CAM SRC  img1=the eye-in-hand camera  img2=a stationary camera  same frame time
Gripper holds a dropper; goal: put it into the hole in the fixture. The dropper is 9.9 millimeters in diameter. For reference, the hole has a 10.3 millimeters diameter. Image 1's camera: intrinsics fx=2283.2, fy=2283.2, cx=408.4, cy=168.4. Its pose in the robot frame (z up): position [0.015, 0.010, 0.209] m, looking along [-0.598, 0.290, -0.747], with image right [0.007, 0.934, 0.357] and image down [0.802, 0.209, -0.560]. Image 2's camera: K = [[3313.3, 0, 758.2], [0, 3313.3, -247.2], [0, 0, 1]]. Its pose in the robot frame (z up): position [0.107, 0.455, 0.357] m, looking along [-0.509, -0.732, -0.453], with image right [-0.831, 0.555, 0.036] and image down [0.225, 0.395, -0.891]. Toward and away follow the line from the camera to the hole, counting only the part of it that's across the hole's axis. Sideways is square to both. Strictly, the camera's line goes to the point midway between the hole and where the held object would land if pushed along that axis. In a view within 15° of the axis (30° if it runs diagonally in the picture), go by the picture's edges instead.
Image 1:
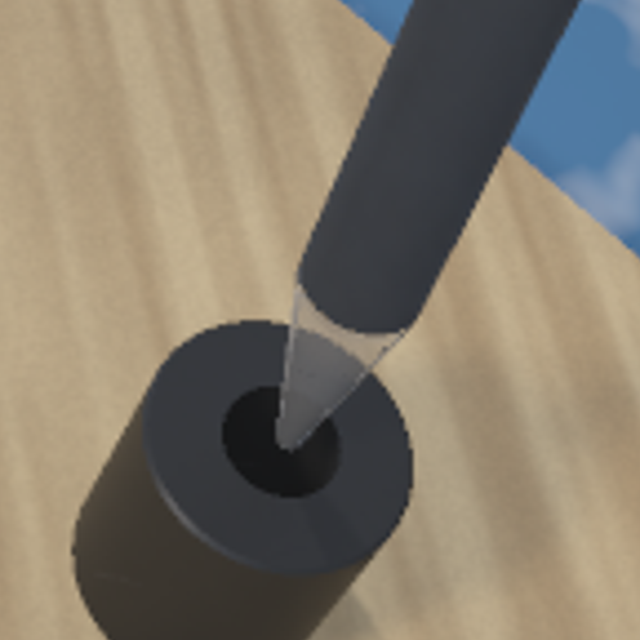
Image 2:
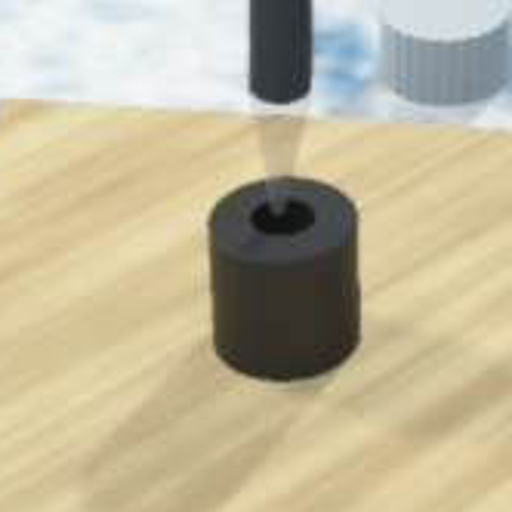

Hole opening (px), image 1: [282, 441]
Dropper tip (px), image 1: [288, 440]
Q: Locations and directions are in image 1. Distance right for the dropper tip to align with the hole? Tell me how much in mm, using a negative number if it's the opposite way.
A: -0.4
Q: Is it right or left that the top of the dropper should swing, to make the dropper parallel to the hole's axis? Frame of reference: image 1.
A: Right
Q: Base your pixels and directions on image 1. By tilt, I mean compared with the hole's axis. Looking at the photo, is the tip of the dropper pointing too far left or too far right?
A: It's pointing too far right.
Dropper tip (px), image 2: [278, 210]
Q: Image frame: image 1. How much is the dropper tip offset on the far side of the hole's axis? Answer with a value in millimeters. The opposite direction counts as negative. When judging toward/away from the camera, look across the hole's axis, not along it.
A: -0.6
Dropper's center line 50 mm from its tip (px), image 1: [482, 27]
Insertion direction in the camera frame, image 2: [-0.04, 0.89, 0.45]
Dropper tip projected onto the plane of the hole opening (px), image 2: [278, 218]
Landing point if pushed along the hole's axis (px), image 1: [282, 449]
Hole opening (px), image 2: [283, 217]
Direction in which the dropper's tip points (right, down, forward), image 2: [-0.06, 0.93, 0.37]
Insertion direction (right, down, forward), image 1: [-0.36, 0.56, 0.75]
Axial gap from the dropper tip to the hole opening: 1.5 mm
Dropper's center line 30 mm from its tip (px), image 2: [280, 39]
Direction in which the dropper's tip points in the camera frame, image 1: [-0.29, 0.63, 0.72]
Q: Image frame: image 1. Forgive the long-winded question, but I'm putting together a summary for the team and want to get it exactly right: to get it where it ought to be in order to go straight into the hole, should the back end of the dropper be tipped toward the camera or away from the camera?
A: Toward
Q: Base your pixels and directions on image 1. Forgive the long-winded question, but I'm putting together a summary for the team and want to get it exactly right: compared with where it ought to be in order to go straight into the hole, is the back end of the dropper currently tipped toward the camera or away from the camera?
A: Away
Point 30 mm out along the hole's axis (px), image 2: [277, 55]
